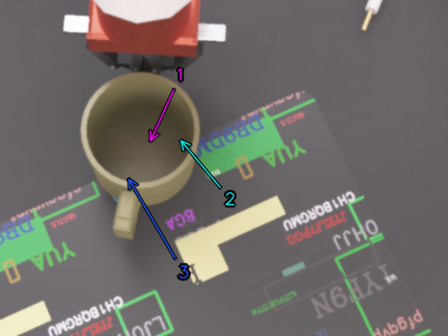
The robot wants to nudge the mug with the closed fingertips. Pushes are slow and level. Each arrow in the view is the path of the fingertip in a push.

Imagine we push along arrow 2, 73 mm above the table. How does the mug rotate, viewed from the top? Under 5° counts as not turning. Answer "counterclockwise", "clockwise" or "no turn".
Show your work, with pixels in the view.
The push goes from (220, 187) to (181, 140).
In the view, it goes mostly up.
The center of mass is at (140, 152). Projected to the push's height, it's at (139, 141).
The push's line passes right of the center of mass.
Pushing up, right of the center of mass, turns it counterclockwise.
Answer: counterclockwise
